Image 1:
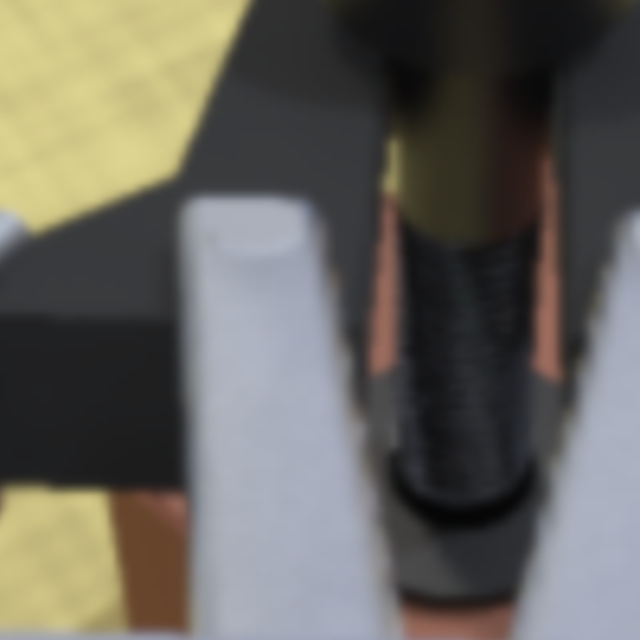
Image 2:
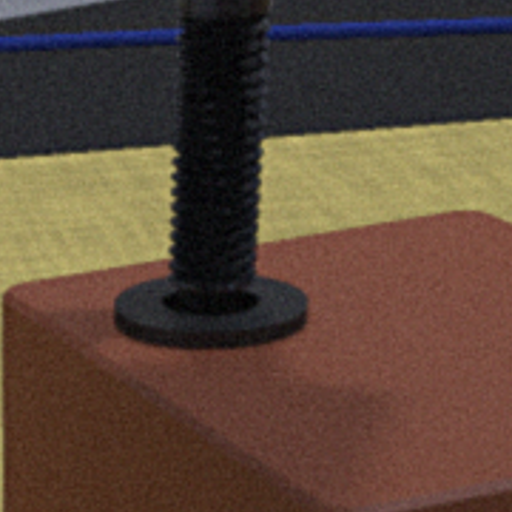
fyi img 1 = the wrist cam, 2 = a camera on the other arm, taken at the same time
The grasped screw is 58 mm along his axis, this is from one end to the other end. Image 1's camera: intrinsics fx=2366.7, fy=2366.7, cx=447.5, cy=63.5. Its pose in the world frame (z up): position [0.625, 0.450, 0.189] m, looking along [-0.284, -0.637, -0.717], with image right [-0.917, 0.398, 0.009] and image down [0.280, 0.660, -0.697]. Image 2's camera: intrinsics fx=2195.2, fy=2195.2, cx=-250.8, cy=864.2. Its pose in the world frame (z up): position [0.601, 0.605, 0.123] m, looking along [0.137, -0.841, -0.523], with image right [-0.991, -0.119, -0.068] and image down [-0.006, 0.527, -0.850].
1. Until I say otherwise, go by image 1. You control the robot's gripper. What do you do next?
It's lined up and straight, so slide it straight in.
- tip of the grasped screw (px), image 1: (462, 449)
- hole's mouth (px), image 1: (462, 468)
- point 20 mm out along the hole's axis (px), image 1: (466, 295)
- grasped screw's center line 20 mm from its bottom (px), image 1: (467, 273)
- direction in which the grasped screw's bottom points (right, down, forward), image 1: [-0.01, 0.70, 0.72]
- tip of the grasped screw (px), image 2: (211, 281)
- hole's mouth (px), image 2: (210, 301)
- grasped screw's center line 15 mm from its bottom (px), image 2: (218, 142)
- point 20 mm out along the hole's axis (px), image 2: (218, 116)
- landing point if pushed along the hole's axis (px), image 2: (210, 300)
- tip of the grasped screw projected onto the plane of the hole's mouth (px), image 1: (461, 467)
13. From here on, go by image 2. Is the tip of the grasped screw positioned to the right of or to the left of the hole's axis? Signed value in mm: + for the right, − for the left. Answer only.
0
